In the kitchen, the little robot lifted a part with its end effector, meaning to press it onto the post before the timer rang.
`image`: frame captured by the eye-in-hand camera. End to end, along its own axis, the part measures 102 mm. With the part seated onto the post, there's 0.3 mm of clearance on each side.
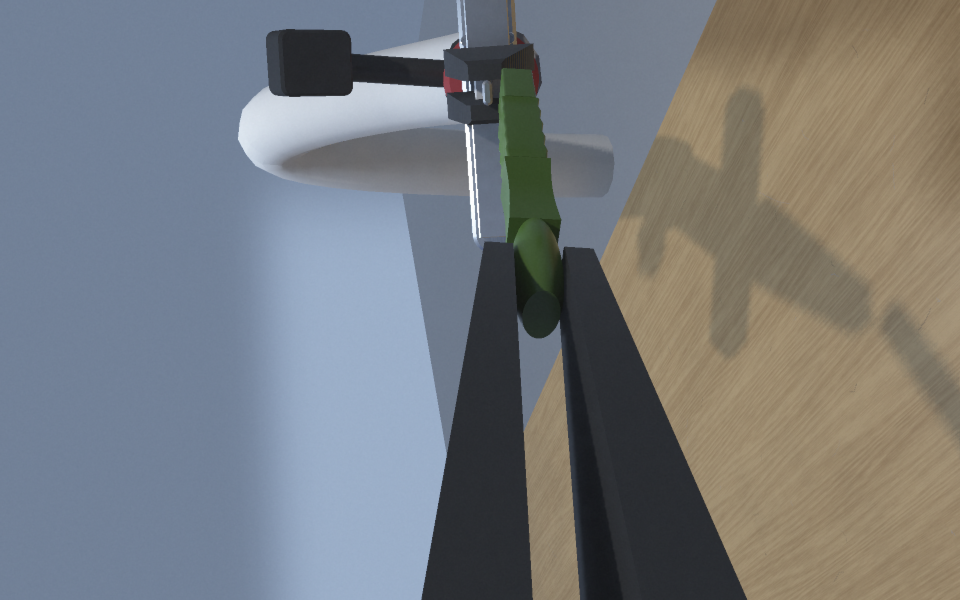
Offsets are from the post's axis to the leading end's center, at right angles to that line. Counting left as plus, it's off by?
-7.7 mm
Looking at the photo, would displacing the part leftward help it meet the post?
Yes
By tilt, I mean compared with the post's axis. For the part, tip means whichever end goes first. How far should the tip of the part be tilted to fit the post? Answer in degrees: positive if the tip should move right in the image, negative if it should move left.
+2°
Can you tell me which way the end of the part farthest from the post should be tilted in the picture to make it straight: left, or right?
Left
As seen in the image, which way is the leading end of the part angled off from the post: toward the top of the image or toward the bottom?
top
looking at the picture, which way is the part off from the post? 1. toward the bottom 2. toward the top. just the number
2
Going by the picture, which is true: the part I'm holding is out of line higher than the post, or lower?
higher
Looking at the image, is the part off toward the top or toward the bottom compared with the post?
It's off toward the top of the image.
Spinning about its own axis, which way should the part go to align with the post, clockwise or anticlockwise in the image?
It should go anticlockwise.
